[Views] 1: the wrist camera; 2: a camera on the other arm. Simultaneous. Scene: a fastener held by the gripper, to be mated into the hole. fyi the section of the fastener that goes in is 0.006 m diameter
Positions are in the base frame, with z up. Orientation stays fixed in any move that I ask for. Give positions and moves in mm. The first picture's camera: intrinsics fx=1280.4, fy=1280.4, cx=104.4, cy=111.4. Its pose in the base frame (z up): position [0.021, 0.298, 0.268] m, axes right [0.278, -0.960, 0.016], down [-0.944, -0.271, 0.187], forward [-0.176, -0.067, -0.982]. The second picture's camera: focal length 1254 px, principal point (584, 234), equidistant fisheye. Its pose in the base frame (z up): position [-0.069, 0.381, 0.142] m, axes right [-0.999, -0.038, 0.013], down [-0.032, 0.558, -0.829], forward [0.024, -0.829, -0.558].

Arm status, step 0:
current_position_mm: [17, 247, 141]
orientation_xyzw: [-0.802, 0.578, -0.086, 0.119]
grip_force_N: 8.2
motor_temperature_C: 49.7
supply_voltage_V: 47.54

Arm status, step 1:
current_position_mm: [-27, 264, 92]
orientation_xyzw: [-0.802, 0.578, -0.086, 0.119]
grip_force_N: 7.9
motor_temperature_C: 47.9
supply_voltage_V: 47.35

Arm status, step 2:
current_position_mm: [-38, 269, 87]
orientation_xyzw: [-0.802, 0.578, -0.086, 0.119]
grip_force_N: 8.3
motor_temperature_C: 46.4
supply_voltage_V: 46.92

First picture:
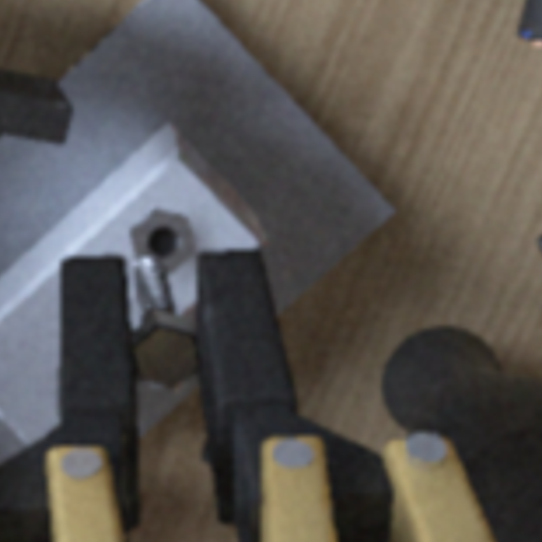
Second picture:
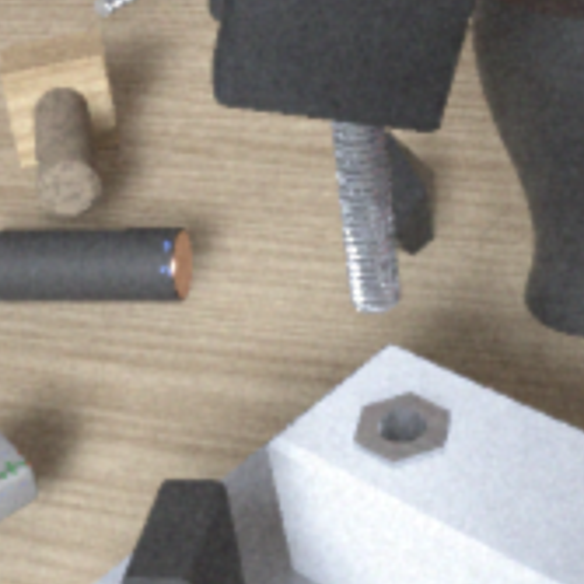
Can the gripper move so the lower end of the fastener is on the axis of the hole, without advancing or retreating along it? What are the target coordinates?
[-39, 265, 87]
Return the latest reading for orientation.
[-0.802, 0.578, -0.086, 0.119]
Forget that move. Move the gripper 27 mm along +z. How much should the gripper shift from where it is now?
[0, 0, 27]
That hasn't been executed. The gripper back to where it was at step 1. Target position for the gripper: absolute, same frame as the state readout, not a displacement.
[-27, 264, 92]
